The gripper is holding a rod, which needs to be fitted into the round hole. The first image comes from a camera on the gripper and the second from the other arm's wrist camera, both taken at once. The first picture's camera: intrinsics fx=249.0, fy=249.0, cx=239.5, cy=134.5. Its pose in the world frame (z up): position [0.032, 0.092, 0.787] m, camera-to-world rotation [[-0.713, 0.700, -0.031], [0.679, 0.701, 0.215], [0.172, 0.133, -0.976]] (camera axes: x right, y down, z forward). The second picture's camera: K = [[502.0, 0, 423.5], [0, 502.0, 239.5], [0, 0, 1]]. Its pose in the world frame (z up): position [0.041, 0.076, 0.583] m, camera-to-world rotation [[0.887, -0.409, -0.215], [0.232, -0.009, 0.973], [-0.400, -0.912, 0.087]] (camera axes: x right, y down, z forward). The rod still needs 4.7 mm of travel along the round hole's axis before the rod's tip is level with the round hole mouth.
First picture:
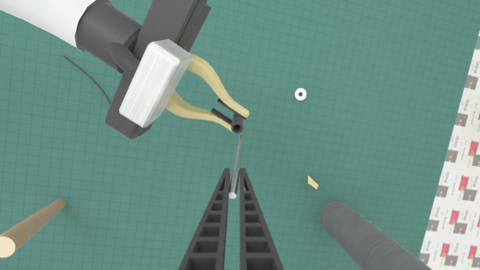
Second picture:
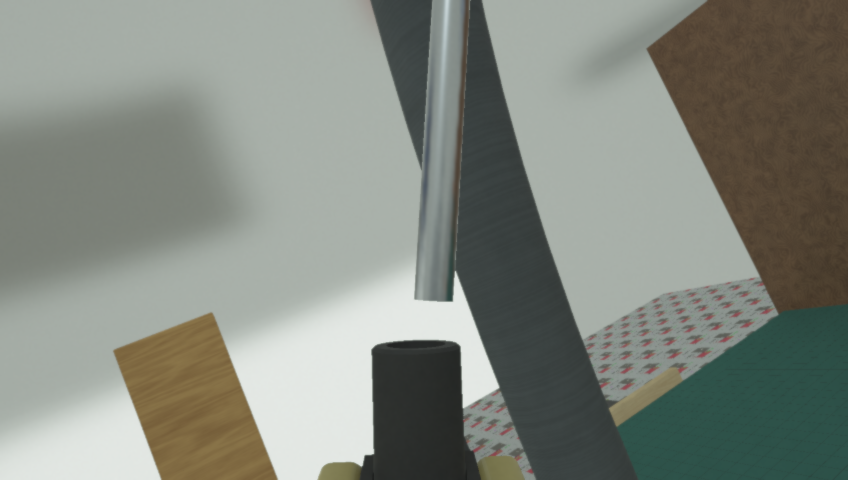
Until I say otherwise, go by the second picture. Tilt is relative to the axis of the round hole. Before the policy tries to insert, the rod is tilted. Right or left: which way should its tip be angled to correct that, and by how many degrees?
Right, 5 degrees
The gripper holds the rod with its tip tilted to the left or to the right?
The tip is tilted to the left.
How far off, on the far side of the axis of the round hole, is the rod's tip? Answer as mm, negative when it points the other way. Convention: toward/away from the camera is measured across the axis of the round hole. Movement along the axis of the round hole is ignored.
7
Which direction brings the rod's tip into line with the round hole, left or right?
Left
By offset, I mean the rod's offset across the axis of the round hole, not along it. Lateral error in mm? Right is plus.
2 mm
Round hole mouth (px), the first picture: (237, 128)
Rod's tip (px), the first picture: (242, 136)
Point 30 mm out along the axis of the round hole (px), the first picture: (234, 144)
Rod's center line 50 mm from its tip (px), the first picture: (235, 174)
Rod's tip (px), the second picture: (433, 300)
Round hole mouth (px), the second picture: (416, 344)
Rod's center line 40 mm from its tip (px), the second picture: (450, 8)
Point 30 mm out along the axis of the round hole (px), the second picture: (408, 94)
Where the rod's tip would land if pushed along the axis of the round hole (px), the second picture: (434, 337)
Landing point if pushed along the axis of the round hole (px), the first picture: (242, 134)
